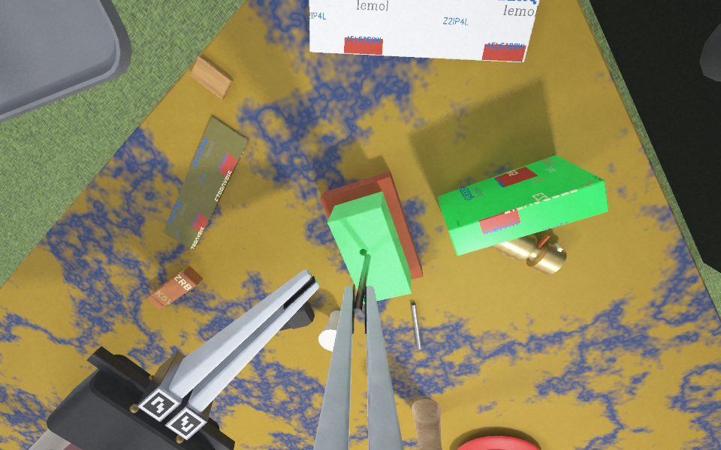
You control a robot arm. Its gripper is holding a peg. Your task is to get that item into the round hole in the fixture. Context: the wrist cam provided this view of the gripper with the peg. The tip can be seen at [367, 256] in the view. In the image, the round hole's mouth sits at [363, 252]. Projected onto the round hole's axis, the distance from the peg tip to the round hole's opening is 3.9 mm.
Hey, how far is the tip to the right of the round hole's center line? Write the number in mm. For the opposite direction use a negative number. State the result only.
+3.7

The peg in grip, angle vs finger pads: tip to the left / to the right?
right

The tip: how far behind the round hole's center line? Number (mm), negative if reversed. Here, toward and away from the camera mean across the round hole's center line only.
+0.4

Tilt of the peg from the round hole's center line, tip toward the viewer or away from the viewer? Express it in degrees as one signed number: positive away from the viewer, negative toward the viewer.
-1
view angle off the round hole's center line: 32°
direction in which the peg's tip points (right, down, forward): [0.14, -0.45, 0.88]
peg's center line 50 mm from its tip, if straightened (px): [360, 305]
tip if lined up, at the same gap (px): [362, 255]
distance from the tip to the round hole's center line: 3.7 mm
